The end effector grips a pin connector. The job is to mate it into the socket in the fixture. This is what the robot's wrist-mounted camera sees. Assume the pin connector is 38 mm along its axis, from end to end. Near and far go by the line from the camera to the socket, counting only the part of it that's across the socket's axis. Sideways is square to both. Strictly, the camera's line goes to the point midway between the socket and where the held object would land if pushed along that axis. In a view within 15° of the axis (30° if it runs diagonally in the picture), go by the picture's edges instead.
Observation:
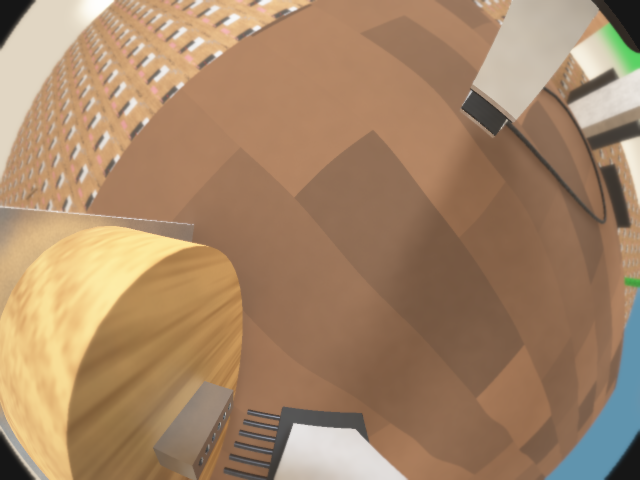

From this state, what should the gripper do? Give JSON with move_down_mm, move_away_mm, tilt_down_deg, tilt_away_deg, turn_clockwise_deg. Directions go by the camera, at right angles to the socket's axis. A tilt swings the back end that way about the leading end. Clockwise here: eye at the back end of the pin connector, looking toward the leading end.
{"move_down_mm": 0.0, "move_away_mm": 0.0, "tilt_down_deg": 1, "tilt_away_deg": 2, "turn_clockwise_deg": 0}
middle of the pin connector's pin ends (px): (237, 438)
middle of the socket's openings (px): (216, 431)
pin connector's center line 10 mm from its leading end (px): (271, 445)
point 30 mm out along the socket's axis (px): (319, 452)
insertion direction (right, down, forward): [-0.99, -0.17, -0.01]
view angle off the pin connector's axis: 78.1 degrees
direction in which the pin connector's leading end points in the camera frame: [-0.99, -0.13, -0.01]
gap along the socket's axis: 6 mm
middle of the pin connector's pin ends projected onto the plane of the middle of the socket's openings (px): (216, 431)
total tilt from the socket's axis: 2.3 degrees
